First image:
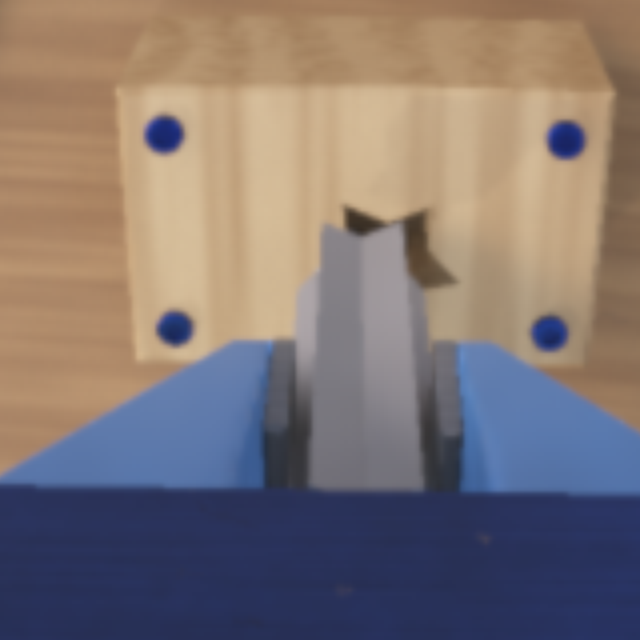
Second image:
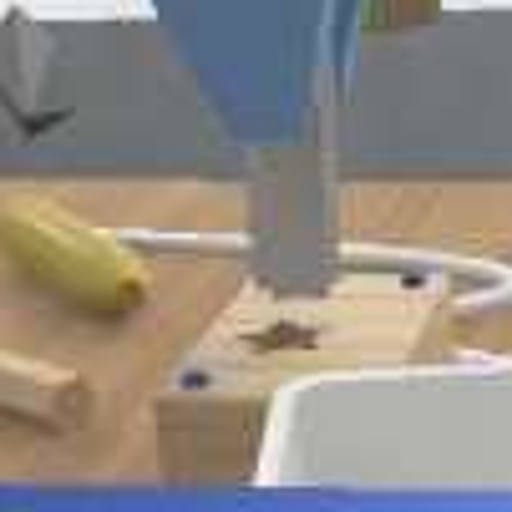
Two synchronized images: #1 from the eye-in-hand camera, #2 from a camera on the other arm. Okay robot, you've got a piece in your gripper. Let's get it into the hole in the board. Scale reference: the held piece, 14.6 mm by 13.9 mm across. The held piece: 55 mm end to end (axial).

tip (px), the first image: [361, 271]
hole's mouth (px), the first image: [387, 261]
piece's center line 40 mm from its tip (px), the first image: [363, 454]
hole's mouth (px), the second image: [284, 337]
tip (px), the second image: [298, 288]
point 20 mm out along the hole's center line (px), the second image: [272, 220]
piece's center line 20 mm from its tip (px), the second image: [291, 170]
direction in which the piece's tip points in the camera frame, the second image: [0.07, 0.90, 0.42]
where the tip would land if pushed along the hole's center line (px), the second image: [302, 330]
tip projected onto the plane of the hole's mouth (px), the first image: [361, 243]

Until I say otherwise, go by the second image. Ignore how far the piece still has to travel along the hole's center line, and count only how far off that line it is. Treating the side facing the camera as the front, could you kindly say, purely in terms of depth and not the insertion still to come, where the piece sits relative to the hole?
Behind it

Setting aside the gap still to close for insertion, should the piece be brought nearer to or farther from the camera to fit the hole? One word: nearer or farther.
nearer

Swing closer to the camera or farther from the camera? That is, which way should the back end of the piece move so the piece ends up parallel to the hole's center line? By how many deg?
farther, 1°
